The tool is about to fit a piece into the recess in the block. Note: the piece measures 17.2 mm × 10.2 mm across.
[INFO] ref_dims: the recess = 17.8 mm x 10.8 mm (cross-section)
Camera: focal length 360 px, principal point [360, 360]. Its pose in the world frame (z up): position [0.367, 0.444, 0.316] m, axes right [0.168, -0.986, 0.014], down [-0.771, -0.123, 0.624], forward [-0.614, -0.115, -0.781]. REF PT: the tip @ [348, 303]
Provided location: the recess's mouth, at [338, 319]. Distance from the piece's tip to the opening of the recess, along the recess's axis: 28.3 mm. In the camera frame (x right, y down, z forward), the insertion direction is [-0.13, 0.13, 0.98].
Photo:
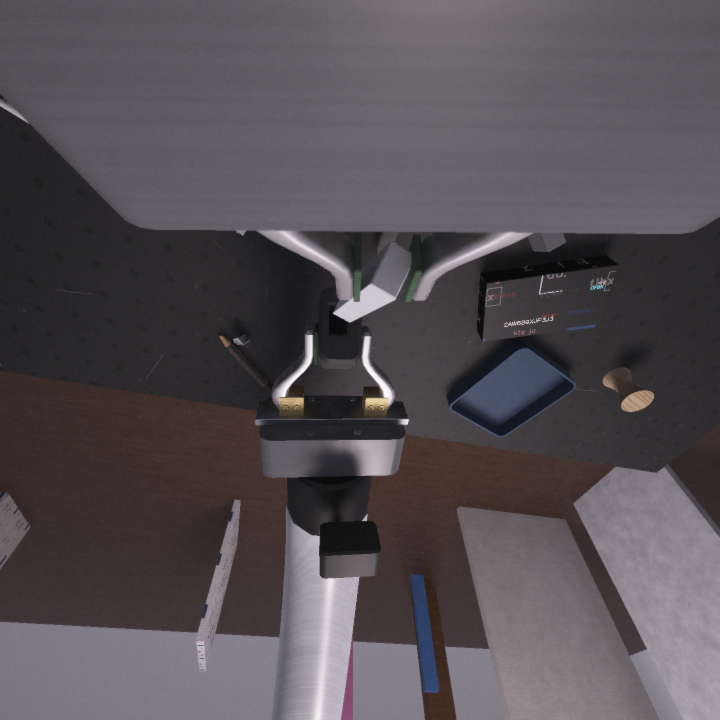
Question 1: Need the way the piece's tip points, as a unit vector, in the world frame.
[-0.64, 0.13, -0.76]
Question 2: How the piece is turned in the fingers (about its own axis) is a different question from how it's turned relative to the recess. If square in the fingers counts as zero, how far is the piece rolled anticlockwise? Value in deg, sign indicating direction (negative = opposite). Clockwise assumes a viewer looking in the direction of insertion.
-27
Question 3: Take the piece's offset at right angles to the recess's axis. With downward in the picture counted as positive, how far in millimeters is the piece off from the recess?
-1.5 mm
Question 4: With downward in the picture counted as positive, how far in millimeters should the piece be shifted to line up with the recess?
+1.5 mm
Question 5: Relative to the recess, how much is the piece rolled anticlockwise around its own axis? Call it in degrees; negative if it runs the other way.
-25
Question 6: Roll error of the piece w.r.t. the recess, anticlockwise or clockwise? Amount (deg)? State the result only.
Clockwise, 25°
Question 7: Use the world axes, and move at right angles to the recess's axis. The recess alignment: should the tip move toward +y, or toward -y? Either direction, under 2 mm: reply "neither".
+y
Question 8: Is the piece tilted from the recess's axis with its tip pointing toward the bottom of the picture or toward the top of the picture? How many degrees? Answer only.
Up, 7°
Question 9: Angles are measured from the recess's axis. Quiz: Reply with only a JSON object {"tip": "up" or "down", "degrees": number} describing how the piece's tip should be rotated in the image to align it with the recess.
{"tip": "down", "degrees": 7}
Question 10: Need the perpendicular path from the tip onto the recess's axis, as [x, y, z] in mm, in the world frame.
[-1.3, 3.2, 1.4]
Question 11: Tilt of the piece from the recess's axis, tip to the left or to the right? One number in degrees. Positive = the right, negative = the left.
-7
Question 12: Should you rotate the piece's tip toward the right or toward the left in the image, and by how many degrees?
Toward the right, 7°
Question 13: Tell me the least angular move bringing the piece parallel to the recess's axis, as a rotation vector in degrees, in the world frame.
[-5, 6, 5]
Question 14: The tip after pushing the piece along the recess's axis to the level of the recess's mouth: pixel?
[343, 316]
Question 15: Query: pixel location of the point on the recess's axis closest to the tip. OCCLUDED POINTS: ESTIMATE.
[342, 306]
